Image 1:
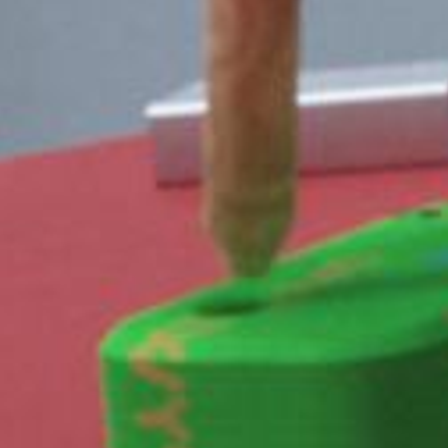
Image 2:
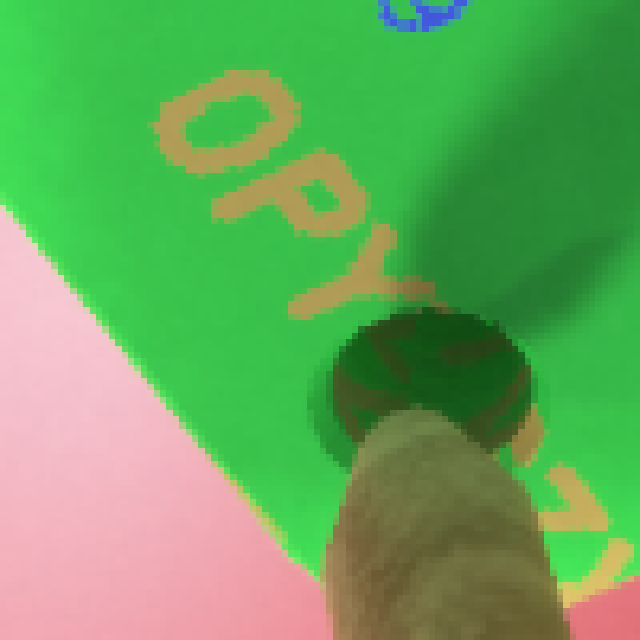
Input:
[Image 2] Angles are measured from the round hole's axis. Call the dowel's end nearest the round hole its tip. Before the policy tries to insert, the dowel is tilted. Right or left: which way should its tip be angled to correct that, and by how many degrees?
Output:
Right, 17 degrees
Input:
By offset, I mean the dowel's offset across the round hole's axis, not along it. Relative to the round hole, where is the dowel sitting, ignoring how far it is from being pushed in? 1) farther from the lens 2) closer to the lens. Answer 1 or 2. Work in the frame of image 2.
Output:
2
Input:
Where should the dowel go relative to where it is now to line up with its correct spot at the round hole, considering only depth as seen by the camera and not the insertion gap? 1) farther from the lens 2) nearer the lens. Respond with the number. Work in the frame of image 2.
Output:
1
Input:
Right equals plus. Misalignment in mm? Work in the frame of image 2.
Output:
-0.9 mm
